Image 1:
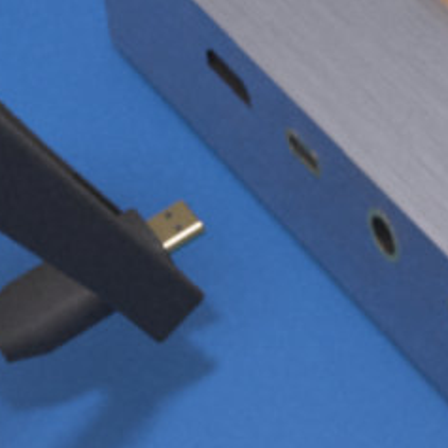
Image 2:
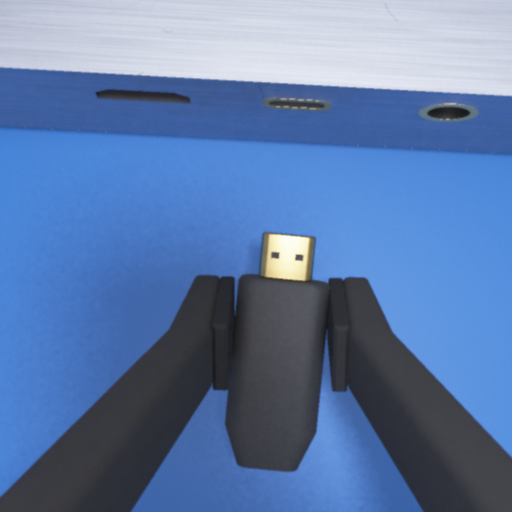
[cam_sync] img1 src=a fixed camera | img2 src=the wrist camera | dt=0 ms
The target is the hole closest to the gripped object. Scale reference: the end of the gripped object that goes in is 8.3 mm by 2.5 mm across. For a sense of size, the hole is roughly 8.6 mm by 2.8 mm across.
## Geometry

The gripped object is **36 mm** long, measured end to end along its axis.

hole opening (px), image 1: [303, 152]
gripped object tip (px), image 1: [194, 215]
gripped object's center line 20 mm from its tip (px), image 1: [83, 284]
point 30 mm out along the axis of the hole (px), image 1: [134, 227]
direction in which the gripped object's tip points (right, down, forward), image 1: [0.82, -0.53, 0.22]
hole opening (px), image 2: [296, 104]
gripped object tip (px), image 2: [289, 234]
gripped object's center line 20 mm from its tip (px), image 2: [276, 362]
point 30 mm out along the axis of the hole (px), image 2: [288, 298]
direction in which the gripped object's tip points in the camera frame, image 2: [0.10, -0.99, -0.05]
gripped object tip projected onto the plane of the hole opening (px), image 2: [294, 110]
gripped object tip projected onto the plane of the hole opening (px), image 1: [304, 166]
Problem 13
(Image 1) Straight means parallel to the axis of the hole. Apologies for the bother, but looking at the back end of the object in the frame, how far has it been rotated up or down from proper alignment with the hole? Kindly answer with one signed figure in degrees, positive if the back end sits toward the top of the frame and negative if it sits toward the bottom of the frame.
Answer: -8°
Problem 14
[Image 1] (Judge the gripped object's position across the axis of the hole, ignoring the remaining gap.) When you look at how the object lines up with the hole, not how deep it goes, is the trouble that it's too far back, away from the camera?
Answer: Yes
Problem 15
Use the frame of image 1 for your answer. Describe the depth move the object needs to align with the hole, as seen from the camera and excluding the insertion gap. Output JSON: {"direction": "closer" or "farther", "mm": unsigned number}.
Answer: {"direction": "closer", "mm": 2}
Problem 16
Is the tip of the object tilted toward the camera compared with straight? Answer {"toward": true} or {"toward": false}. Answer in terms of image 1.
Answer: {"toward": true}
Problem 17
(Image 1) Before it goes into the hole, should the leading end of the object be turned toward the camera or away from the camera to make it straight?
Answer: away
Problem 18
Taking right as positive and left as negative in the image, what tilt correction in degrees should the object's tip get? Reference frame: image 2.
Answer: -3°
